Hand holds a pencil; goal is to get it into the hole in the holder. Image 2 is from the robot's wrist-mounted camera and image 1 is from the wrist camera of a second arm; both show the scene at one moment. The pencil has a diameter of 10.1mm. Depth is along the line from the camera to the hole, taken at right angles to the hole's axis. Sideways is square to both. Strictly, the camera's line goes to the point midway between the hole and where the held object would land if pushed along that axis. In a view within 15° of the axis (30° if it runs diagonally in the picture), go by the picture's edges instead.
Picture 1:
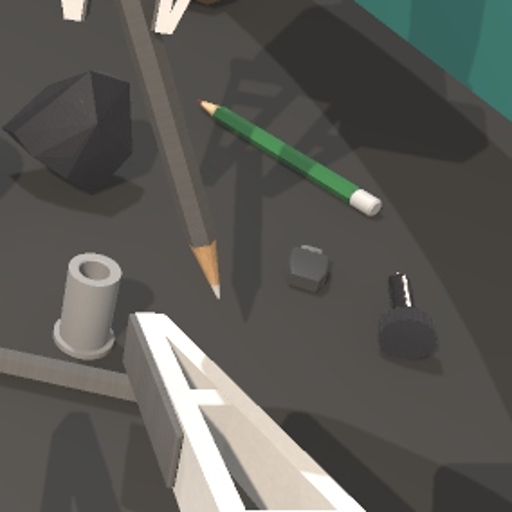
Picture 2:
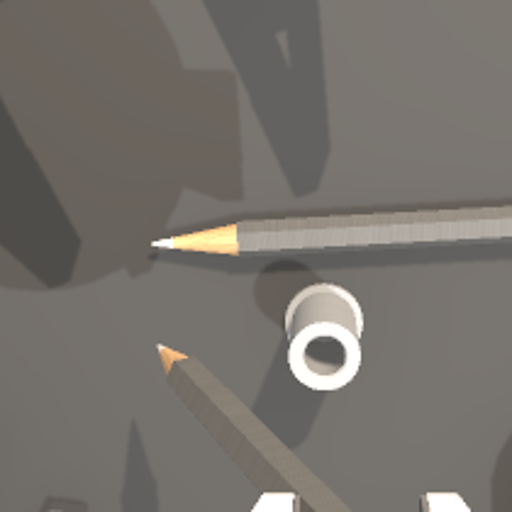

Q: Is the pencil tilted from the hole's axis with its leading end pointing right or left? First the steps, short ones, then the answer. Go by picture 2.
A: Leading end at (159, 346)
50 mm back along its center line: (221, 414)
If it were straight, that would be at (120, 421)
The difference has a component of 96.2 px right
At about 4.87 px/mm, that's 96.2 / 4.87 = 19.8 mm
Its rear end leans asin(19.8 / 50) = 23° that way, so its leading end points left
Final answer: left
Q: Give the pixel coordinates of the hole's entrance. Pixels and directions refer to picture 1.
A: (94, 269)
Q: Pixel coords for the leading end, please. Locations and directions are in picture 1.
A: (218, 297)
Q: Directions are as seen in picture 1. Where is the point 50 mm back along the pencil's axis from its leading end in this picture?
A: (182, 172)
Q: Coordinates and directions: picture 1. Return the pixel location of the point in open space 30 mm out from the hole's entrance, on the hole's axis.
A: (106, 200)
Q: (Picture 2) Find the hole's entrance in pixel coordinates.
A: (324, 356)
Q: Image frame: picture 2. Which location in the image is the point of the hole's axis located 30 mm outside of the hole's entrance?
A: (325, 397)
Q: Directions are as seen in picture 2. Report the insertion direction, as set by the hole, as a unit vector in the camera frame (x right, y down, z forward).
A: [0.00, -0.31, 0.95]
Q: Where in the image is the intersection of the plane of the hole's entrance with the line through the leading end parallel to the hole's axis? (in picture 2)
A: (160, 343)
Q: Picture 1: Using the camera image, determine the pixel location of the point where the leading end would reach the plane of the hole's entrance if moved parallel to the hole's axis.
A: (217, 303)
